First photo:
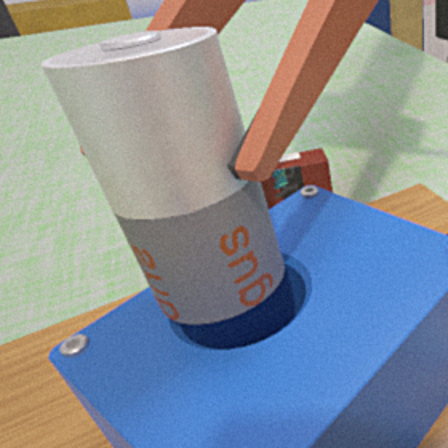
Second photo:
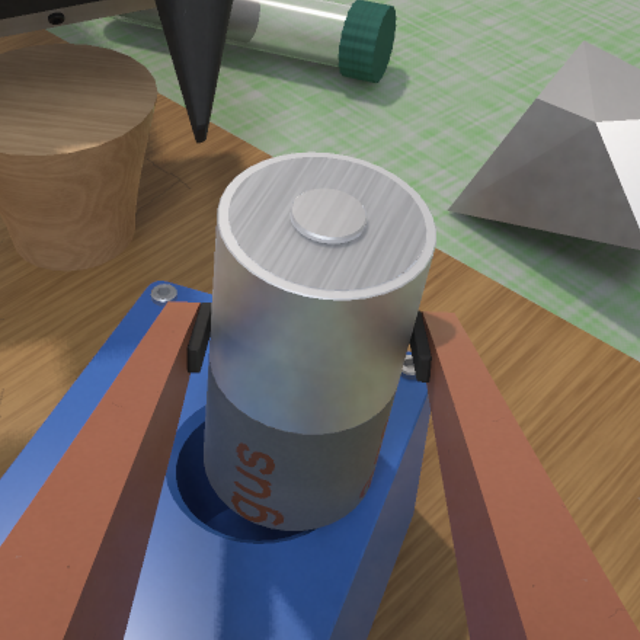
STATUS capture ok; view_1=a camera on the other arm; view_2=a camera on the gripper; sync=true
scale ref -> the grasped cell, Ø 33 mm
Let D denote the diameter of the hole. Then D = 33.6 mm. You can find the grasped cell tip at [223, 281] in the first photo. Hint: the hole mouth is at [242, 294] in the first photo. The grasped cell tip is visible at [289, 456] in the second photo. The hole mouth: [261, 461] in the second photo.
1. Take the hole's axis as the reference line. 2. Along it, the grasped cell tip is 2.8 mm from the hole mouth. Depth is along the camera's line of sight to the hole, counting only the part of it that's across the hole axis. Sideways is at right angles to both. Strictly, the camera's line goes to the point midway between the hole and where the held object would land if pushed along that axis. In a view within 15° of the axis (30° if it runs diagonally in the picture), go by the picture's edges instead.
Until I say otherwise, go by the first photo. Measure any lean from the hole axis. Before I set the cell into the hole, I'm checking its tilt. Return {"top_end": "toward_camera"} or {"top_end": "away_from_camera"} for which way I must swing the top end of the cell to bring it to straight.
{"top_end": "toward_camera"}
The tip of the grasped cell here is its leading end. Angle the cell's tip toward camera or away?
away
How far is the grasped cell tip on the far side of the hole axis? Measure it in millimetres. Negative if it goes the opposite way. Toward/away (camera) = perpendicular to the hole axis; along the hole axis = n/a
4.2
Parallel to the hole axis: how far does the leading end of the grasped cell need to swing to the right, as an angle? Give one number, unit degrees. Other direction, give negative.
-1
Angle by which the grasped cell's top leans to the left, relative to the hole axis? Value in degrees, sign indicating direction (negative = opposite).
1
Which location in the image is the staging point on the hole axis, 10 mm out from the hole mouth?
[232, 265]
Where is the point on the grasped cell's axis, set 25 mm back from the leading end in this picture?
[192, 199]
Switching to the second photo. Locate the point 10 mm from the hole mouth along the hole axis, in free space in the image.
[261, 428]
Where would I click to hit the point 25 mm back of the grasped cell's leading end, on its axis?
[302, 373]
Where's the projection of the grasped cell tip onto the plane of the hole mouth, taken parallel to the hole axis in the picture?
[289, 465]
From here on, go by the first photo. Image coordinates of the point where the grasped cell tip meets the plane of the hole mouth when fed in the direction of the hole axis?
[226, 289]
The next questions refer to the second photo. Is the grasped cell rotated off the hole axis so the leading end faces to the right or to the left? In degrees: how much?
5° left
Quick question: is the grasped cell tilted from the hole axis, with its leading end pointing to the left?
yes
